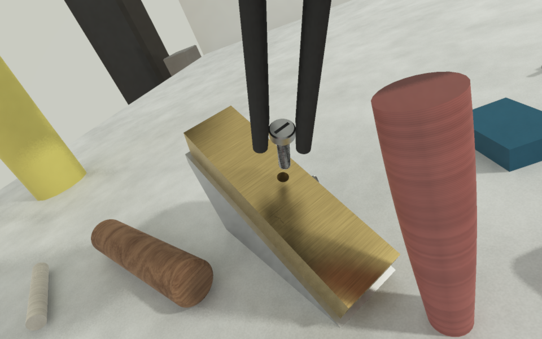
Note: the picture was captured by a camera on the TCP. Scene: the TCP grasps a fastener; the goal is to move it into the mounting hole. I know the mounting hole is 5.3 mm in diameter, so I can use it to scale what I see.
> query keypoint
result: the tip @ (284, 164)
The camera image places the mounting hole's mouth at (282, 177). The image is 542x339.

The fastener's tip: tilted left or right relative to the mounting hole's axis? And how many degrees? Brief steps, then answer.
Tip at (284, 164)
20 mm back along its center line: (282, 133)
If it were straight, that would be at (285, 131)
The difference has a component of 3.4 px left
At about 2.8 px/mm, that's 3.4 / 2.8 = 1.2 mm
Its rear end leans asin(1.2 / 20) = 3° that way, so its tip points right
Answer: right, 3°
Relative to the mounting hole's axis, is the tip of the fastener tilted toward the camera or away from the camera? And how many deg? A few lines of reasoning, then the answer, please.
If it were straight, the fastener would be seen about 36° from end-on
It's seen about 34° from end-on
Its rear end leans 36 - 34 = 2° toward the camera, so its tip points away from the camera
Answer: away, 2°
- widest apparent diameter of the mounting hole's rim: 12 px
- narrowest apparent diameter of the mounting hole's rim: 10 px
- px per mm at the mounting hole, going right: 2.3
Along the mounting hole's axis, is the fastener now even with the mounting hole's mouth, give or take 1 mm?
no
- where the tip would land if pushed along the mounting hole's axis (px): (284, 177)
